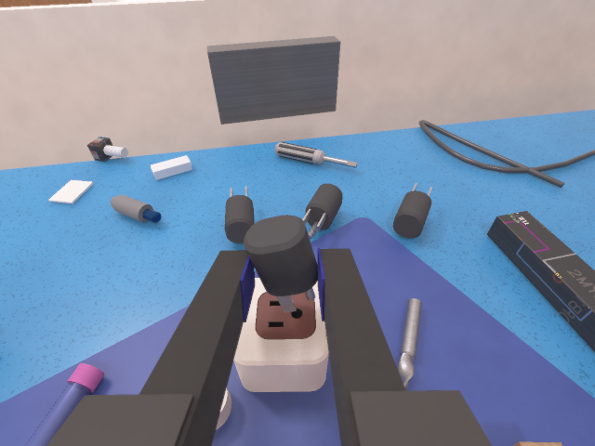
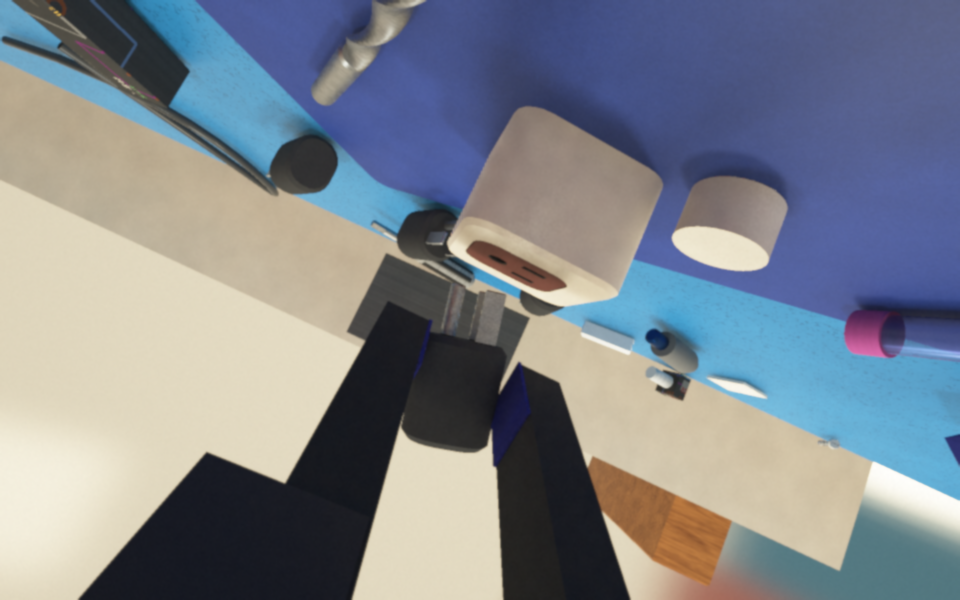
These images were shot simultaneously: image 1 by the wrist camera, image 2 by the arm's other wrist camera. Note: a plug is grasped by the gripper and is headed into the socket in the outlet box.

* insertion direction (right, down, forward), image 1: [0.01, 0.72, 0.69]

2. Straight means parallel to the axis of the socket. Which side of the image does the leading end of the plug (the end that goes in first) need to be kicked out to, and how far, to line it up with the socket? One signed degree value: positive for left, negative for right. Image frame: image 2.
-12°
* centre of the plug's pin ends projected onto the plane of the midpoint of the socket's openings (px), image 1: [300, 310]
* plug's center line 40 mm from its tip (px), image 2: [449, 413]
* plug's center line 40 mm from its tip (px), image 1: [278, 244]
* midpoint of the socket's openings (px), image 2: [513, 268]
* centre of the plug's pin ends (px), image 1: [300, 299]
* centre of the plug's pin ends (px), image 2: [476, 288]
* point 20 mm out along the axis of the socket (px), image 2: [487, 324]

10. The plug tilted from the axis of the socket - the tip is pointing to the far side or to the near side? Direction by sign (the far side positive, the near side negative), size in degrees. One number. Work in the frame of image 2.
-6
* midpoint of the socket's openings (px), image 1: [285, 313]
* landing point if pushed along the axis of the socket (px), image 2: [491, 257]
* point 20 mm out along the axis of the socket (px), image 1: [284, 291]
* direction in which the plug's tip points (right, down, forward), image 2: [0.22, -0.98, 0.05]

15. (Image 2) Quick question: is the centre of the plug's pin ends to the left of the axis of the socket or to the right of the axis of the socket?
left

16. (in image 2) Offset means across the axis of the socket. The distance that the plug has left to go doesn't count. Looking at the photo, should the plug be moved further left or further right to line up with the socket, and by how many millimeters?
Further right, 7.9 mm
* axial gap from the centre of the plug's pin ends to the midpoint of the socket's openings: 11.1 mm
